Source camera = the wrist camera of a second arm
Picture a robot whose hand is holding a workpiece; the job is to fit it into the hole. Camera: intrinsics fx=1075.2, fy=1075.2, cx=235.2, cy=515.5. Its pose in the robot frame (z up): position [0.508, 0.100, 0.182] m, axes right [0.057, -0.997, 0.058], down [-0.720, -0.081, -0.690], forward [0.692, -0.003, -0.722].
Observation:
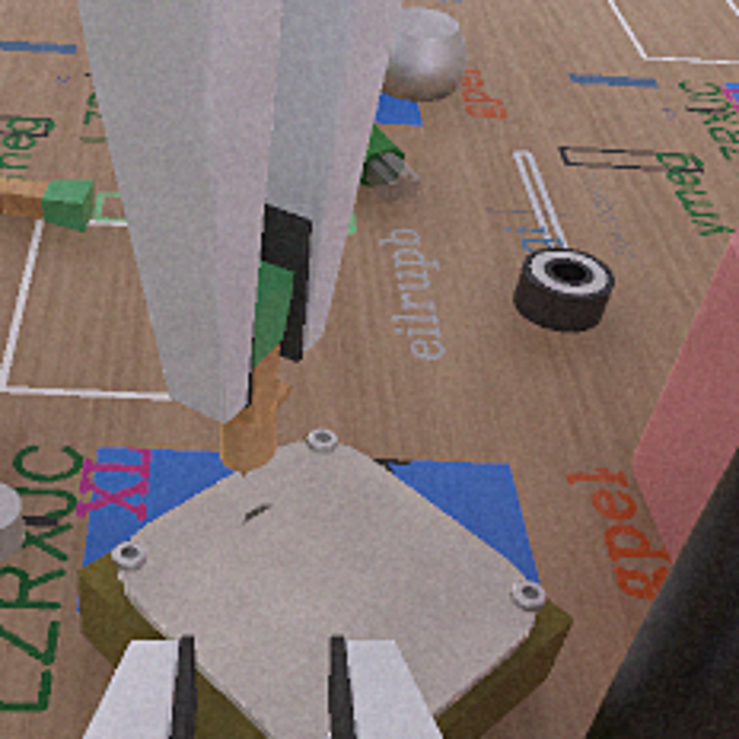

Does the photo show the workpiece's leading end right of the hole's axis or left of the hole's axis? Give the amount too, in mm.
Left, 2.5 mm
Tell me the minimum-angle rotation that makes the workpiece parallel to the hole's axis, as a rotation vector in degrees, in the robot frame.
[4, 0, 0]
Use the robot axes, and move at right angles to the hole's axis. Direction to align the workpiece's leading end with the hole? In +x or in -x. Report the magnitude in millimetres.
-x, 0.1 mm
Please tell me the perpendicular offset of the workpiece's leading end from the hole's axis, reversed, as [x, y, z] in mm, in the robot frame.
[-0.1, -2.5, 0.0]
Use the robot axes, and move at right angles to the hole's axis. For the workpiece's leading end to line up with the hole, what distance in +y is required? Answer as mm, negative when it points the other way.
-2.5
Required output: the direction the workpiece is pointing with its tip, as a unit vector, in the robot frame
[0.00, -0.07, -1.00]
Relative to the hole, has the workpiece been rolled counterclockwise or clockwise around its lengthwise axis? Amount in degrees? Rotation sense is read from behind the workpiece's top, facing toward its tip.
Hard to tell from this view: probably between 10 deg counterclockwise and 43 deg counterclockwise. A closer look or another angle would help.
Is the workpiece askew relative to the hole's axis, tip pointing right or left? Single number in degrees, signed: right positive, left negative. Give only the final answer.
4
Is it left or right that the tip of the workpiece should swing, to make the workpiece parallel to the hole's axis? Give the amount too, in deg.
Left, 4 deg
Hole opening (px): (256, 511)
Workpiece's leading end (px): (248, 468)
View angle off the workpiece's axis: 47 deg
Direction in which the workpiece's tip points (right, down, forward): [0.01, 0.69, 0.72]
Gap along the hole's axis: 12.0 mm
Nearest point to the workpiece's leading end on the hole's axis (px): (261, 469)
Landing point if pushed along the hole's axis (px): (244, 510)
